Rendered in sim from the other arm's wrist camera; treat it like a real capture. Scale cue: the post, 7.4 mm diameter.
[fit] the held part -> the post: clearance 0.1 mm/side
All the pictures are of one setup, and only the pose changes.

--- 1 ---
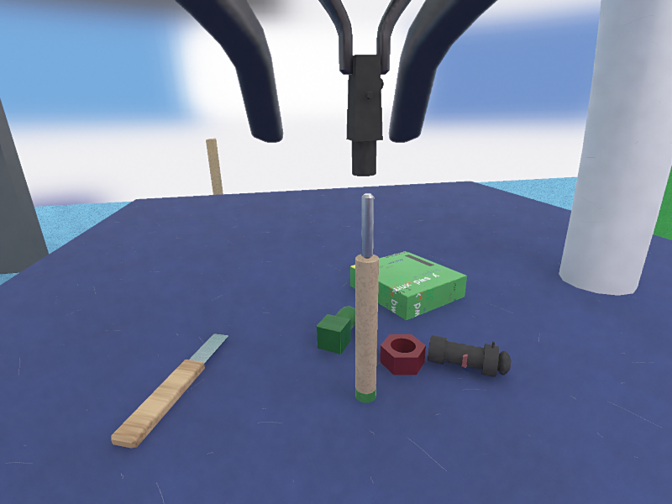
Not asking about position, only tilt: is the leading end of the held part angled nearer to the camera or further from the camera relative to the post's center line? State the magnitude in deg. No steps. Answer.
Further, 2 degrees
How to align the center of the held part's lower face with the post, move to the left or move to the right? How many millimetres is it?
Right, 2 mm
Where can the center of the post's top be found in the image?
(367, 194)
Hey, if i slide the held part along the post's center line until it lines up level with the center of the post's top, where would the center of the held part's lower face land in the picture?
(363, 192)

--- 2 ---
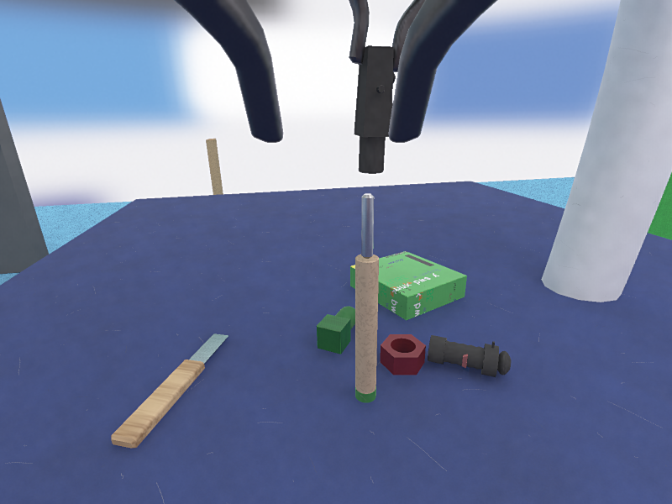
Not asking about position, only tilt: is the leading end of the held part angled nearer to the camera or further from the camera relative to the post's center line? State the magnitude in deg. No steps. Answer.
Further, 2 degrees
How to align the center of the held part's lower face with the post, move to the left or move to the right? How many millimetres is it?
Left, 2 mm
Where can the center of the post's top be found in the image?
(367, 194)
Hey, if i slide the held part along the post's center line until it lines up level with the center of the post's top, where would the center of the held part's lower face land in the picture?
(370, 194)

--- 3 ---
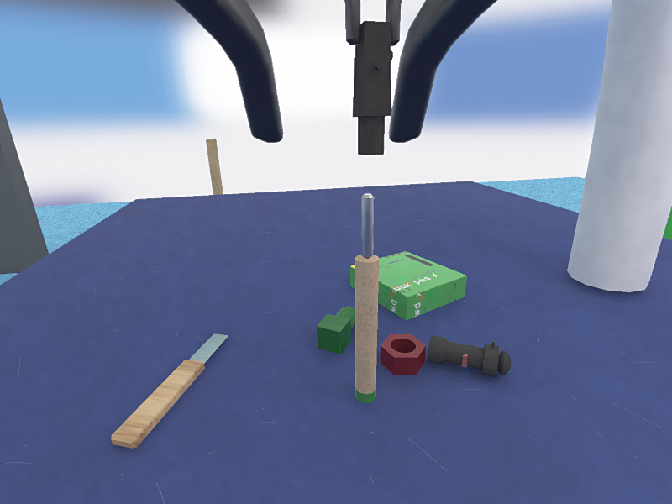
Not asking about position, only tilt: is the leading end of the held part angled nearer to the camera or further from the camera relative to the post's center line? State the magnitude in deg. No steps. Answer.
Nearer, 1 degree
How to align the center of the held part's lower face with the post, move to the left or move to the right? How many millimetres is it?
Left, 1 mm
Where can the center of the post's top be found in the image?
(367, 194)
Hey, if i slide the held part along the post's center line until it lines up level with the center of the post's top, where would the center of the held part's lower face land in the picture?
(370, 195)

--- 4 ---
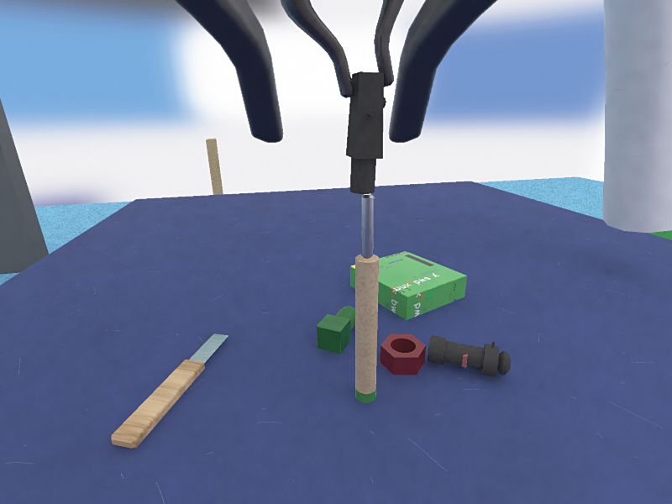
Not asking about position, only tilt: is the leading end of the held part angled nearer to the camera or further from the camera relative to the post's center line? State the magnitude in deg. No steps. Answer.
Further, 1 degree
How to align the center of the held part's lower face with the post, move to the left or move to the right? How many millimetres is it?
Right, 3 mm
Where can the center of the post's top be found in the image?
(367, 194)
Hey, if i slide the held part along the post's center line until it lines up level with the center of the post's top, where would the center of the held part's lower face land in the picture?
(362, 194)

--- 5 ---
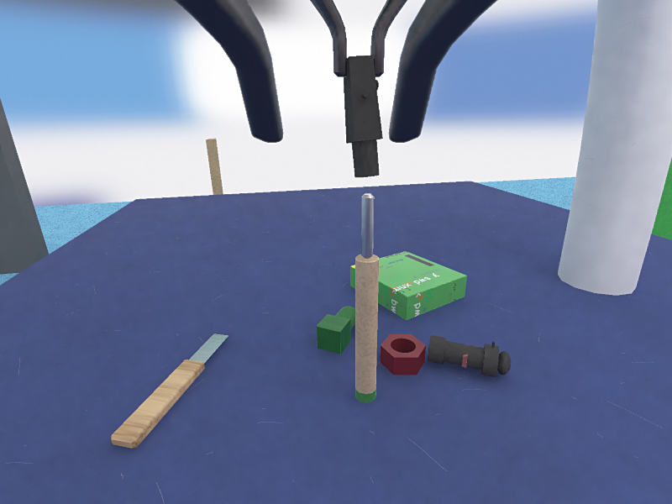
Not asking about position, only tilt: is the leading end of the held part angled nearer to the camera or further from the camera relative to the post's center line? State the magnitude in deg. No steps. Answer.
Nearer, 5 degrees
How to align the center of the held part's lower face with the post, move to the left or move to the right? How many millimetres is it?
Right, 1 mm
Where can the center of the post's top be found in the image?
(367, 194)
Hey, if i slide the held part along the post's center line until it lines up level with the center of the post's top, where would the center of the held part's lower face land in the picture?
(366, 193)

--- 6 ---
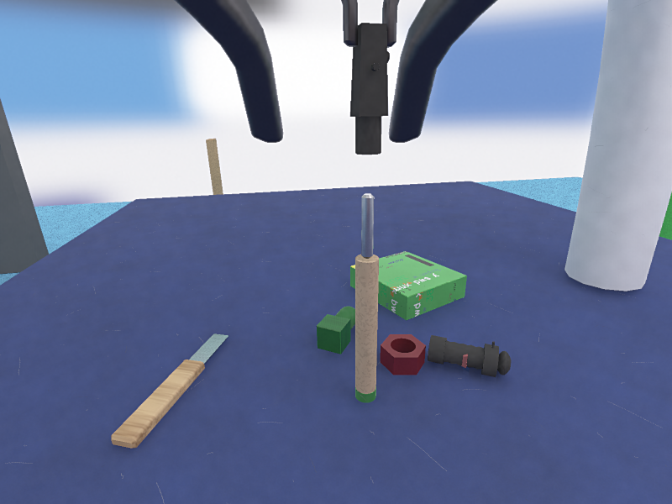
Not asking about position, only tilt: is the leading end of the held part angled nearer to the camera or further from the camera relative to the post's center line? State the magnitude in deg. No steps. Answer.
0 degrees
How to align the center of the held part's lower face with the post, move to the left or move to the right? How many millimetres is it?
0 mm
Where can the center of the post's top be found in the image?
(367, 194)
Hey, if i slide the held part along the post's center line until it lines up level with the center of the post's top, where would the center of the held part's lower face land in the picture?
(367, 194)

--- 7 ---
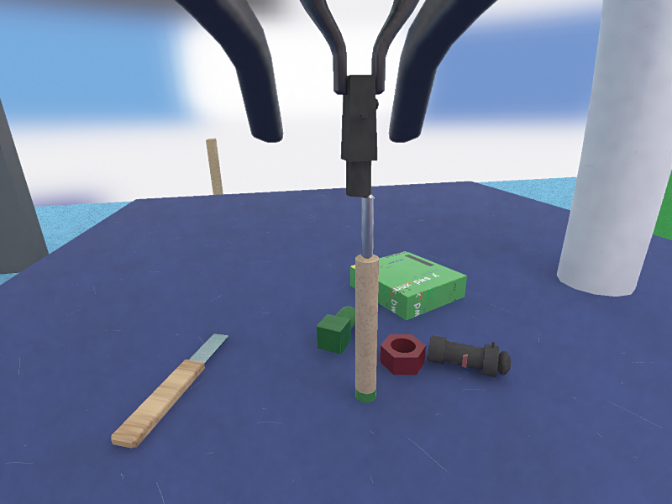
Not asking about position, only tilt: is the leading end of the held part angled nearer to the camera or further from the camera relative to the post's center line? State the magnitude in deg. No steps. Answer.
0 degrees
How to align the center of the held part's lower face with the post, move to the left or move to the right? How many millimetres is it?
Right, 5 mm
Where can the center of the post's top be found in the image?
(367, 194)
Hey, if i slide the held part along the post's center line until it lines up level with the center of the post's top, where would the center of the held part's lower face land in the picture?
(358, 195)

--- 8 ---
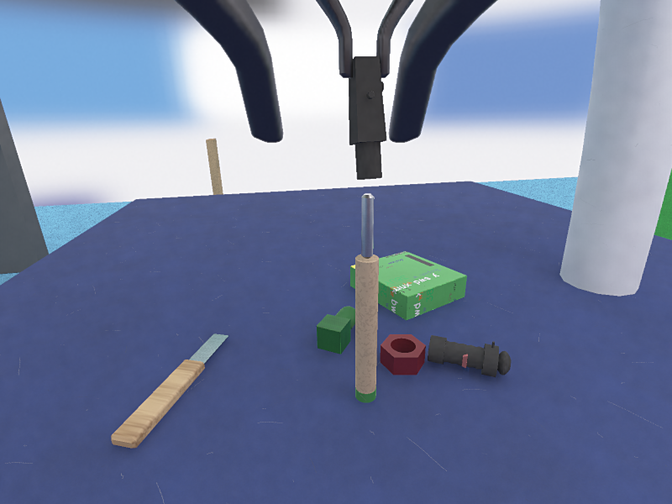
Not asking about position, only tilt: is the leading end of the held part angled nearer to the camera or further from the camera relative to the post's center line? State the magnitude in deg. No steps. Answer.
Nearer, 8 degrees
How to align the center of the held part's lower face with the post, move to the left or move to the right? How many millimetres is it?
Left, 1 mm
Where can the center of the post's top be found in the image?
(367, 194)
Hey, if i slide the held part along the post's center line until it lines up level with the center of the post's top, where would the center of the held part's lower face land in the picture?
(369, 195)
